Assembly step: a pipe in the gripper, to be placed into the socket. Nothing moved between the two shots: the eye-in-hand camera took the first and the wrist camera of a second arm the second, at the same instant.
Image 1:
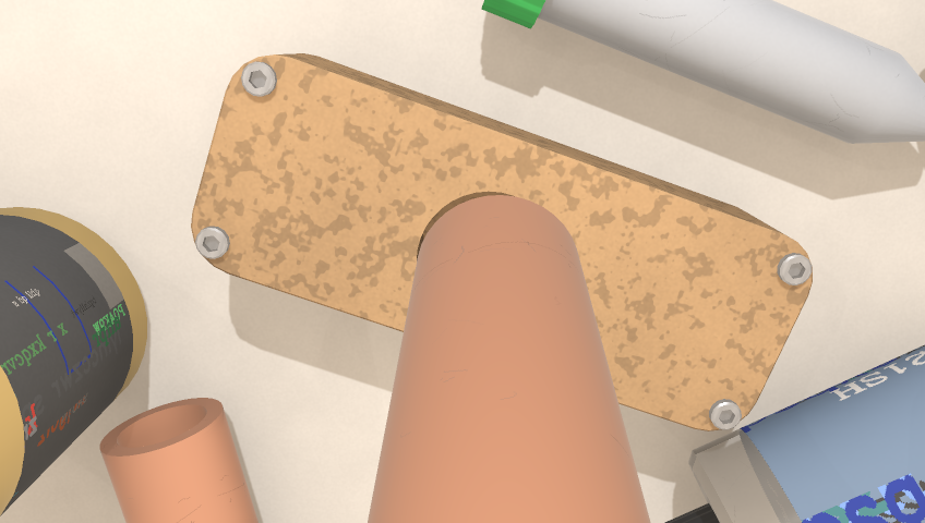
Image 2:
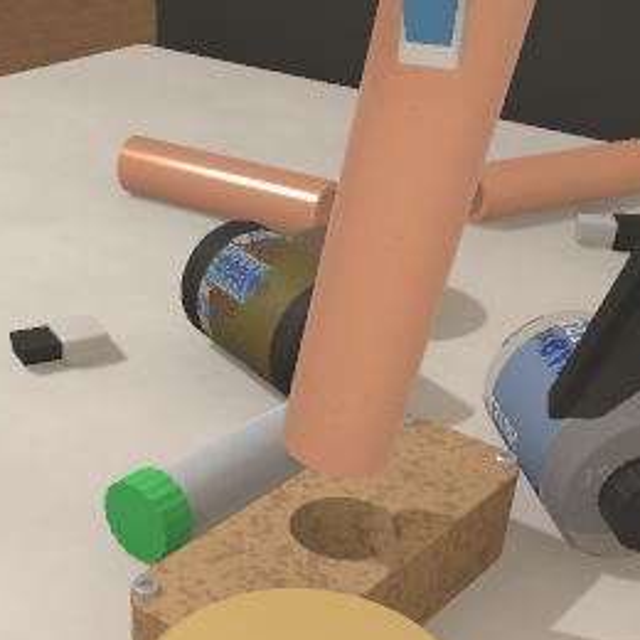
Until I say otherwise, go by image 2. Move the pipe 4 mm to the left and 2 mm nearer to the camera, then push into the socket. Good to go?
No. That move goes the wrong way. Tilt the pipe's tail end 8° to the left and 3° further from the camera, pivoting on its tip. Move the pipe 4 mm to the right and 2 mm nearer to the camera. Then push it straight in.
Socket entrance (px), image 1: (488, 262)
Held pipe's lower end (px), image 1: (497, 272)
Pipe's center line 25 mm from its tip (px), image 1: (500, 347)
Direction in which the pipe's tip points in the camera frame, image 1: [0.02, -0.40, 0.92]
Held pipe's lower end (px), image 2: (336, 443)
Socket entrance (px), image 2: (344, 527)
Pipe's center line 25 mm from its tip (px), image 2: (361, 351)
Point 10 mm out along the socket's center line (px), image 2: (348, 493)
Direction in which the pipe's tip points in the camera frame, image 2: [-0.17, 0.74, 0.66]
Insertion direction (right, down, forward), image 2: [-0.03, 0.79, 0.61]
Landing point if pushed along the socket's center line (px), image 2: (329, 521)
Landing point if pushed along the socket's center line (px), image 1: (493, 241)
